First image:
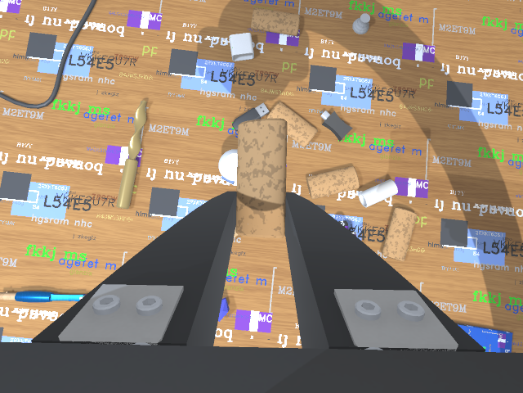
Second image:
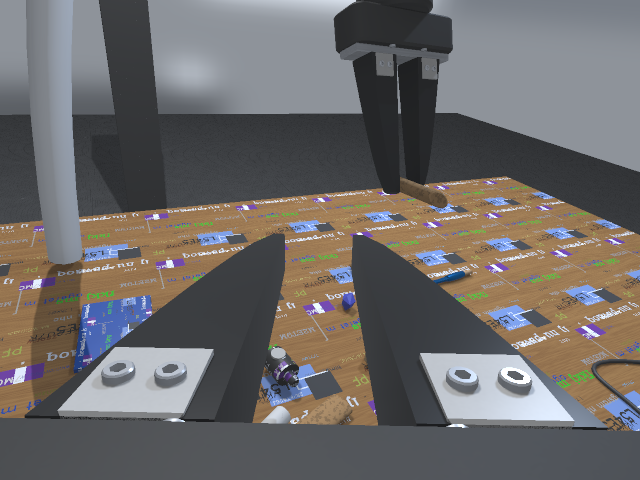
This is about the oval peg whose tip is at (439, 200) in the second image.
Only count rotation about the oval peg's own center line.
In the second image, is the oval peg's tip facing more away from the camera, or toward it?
Toward

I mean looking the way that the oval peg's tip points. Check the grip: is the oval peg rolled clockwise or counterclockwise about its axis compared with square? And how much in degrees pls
28 degrees counterclockwise

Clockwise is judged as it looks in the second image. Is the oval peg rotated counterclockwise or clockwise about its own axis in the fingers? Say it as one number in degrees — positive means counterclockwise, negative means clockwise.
-28
